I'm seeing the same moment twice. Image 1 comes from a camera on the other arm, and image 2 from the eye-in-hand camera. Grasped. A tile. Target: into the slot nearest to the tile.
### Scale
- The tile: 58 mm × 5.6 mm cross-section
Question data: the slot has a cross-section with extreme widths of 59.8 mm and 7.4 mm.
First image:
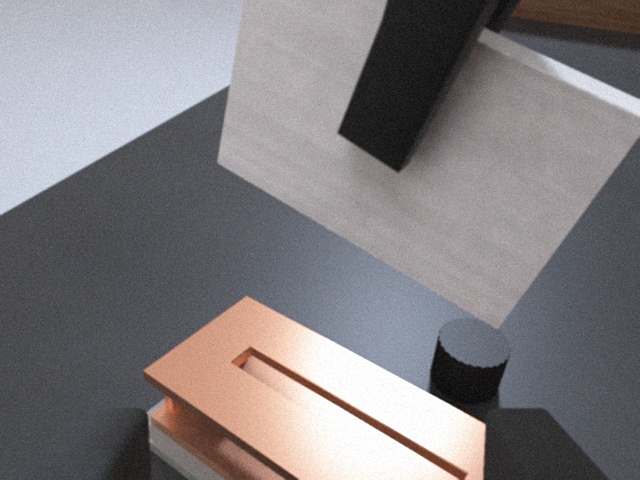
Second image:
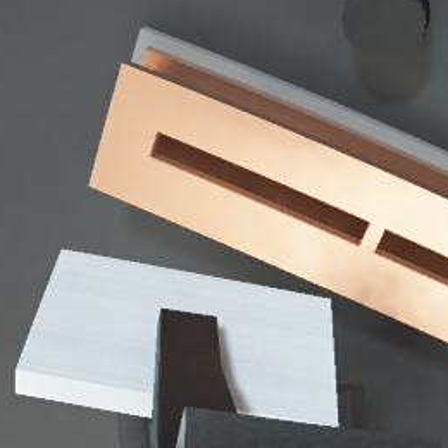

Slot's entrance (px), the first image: [339, 412]
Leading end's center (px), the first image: [354, 233]
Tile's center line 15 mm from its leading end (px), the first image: [381, 166]
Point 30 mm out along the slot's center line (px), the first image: [351, 312]
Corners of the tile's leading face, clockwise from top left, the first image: [217, 163], [235, 152], [505, 310], [497, 330]
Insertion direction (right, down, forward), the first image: [-0.06, 0.84, 0.55]
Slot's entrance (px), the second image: [258, 188]
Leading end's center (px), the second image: [194, 284]
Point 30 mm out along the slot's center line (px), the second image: [224, 236]
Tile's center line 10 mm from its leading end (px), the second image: [190, 311]
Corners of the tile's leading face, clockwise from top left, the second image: [61, 248], [330, 298], [324, 319], [59, 270]
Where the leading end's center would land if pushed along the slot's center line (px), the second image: [255, 195]
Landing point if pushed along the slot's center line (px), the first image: [333, 419]
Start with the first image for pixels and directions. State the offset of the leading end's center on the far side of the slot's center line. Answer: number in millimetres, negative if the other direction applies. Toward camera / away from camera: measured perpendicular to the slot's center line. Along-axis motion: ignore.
-2.0
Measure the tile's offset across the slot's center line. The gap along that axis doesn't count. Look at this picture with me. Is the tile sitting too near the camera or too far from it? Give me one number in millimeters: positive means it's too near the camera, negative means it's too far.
+2.0 mm
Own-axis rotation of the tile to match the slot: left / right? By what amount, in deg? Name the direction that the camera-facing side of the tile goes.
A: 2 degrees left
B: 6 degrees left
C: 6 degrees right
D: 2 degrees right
B
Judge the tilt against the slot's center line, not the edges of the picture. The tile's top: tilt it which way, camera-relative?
Away from the camera.
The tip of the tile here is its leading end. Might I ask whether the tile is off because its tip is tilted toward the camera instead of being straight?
No
